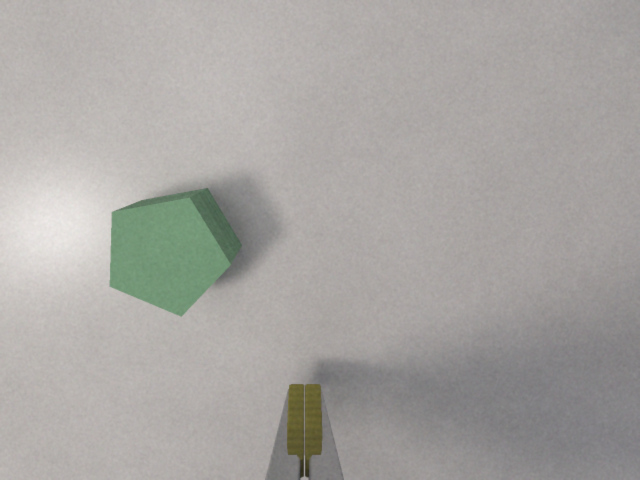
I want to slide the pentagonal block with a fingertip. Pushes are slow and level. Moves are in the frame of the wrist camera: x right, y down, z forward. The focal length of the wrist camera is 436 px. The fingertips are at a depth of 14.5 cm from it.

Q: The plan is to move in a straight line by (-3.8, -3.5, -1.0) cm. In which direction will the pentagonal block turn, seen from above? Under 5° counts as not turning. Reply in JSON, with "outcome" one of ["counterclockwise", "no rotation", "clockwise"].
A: {"outcome": "clockwise"}
